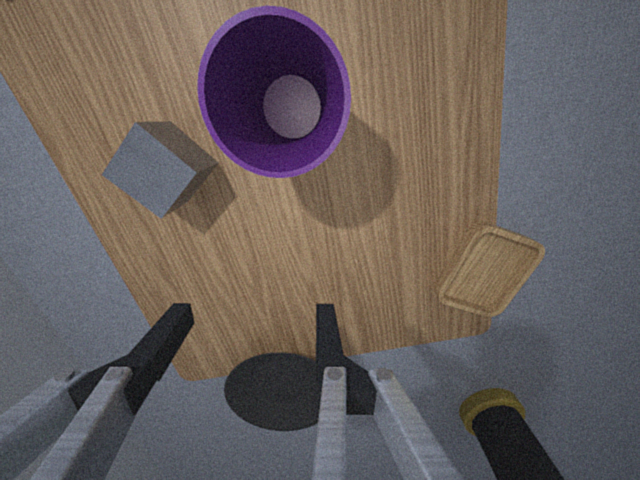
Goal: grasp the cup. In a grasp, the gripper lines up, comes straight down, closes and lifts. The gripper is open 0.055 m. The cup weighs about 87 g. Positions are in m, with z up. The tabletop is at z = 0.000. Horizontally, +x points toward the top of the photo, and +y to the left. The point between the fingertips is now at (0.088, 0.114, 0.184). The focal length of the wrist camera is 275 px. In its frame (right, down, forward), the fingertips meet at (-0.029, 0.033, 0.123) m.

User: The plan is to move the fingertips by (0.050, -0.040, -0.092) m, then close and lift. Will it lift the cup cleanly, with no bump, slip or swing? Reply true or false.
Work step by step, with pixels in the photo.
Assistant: Open fingertips: (294, 165) and (375, 166)
Their height above the table: 0.092 m
Way in: a finger hits the cup at (291, 176).
Answer: false

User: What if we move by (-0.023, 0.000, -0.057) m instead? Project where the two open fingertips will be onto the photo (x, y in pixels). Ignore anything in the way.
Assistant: (234, 285) and (316, 285)

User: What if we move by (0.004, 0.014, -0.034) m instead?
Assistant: (191, 266) and (290, 267)

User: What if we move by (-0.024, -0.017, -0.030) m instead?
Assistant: (250, 312) and (345, 313)

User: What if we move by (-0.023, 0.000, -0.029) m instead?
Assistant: (221, 311) and (316, 312)

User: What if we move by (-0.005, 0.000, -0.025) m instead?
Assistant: (213, 290) and (316, 290)

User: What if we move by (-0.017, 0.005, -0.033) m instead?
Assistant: (214, 300) and (308, 300)

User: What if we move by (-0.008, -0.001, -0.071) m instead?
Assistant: (238, 256) and (318, 256)

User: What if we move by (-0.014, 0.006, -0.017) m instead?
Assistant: (200, 313) and (305, 313)
